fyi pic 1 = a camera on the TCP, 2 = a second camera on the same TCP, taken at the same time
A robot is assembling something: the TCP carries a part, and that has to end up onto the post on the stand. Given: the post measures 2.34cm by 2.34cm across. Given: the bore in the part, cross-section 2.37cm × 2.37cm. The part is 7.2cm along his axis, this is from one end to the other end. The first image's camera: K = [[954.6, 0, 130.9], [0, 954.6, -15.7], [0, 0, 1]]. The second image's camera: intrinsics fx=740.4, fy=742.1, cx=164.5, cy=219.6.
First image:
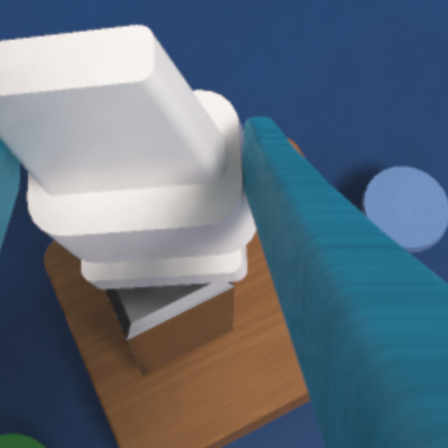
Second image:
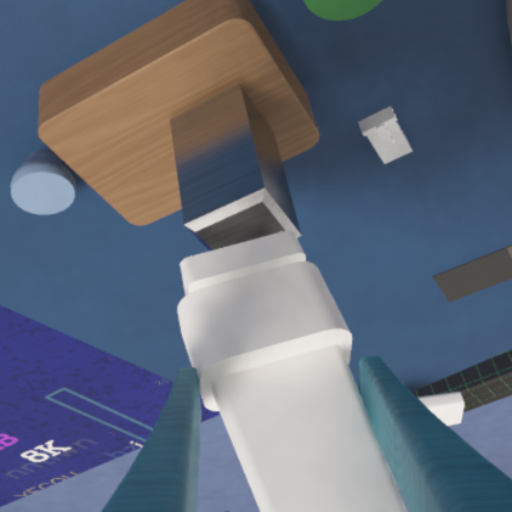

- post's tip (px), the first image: (154, 256)
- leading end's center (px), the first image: (167, 207)
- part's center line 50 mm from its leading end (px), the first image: (98, 118)
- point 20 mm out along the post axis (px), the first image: (148, 225)
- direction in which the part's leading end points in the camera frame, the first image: [0.24, 0.47, 0.85]
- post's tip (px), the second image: (245, 236)
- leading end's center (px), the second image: (239, 279)
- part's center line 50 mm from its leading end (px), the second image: (309, 452)
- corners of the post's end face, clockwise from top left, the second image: (195, 231), (262, 201), (293, 240), (229, 267)
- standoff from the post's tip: 8.7 mm
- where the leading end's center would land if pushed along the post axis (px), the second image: (234, 253)
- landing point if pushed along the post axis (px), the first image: (169, 221)

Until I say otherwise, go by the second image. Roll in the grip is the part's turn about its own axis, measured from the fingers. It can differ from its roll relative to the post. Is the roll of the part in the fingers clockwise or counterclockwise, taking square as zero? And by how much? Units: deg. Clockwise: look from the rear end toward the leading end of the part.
counterclockwise, 1°

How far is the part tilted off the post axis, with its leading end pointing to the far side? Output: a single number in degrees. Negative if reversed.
2

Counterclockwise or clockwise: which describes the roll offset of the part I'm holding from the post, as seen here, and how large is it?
Clockwise, 25°.

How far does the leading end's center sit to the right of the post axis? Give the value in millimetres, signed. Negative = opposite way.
-3.6

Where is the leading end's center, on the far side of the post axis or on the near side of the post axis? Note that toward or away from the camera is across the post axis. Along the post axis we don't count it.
far side

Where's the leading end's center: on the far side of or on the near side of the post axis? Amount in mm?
far side, 6.8 mm

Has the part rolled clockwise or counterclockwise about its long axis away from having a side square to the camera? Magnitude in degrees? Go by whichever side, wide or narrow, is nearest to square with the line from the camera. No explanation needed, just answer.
clockwise, 11°

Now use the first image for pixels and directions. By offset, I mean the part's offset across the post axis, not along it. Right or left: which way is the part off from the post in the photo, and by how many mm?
Right, 4.2 mm

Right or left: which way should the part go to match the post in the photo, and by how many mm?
Left, 4.2 mm

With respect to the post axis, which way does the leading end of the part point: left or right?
right

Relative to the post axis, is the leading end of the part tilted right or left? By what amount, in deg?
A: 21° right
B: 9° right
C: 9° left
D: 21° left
B
